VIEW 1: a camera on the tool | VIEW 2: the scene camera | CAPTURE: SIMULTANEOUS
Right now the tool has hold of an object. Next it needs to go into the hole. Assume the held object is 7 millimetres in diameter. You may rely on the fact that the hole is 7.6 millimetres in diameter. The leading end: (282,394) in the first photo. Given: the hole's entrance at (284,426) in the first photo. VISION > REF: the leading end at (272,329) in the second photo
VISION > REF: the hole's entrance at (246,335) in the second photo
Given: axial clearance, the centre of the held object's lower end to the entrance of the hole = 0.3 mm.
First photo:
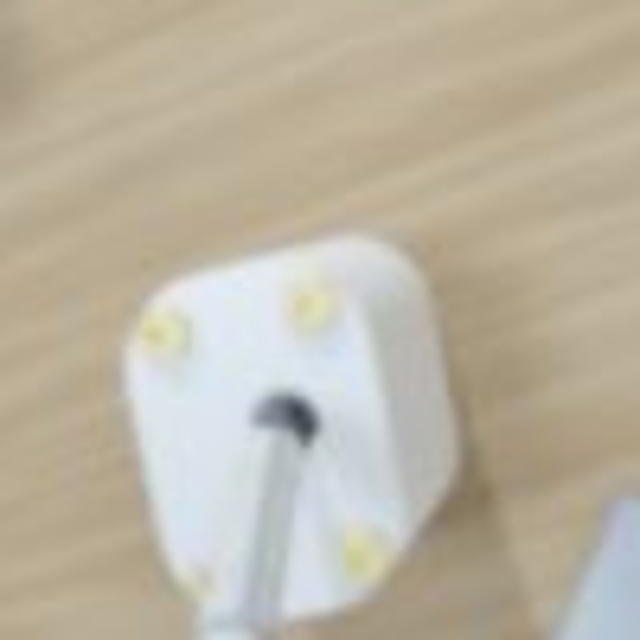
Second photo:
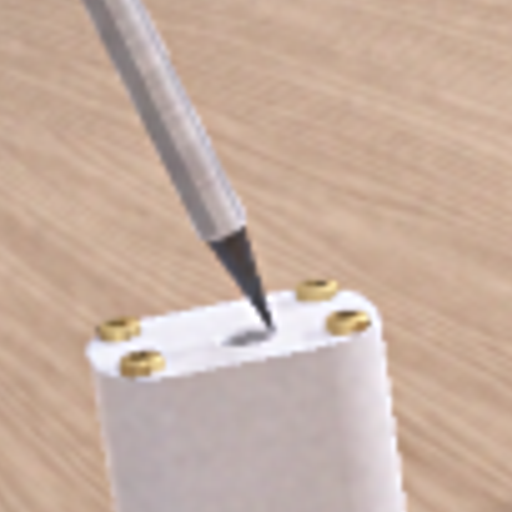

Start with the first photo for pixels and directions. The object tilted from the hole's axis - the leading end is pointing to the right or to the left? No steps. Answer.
left
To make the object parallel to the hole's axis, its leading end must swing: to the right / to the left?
right
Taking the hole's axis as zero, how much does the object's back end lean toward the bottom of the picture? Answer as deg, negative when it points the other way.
16
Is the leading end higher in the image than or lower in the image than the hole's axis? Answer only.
higher
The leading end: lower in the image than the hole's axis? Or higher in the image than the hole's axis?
higher
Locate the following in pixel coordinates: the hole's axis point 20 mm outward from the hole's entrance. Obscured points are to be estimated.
(246,453)
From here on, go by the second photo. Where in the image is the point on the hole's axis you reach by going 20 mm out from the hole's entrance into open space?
(225,195)
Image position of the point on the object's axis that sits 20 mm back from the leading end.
(212,206)
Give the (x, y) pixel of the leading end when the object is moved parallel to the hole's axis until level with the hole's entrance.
(272,331)
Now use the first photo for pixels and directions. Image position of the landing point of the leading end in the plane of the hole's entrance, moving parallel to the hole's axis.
(282,394)
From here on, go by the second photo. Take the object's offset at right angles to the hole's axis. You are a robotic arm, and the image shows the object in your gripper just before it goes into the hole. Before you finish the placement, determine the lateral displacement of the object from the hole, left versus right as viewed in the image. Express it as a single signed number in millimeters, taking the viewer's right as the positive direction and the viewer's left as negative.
+3.6 mm
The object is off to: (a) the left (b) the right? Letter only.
b
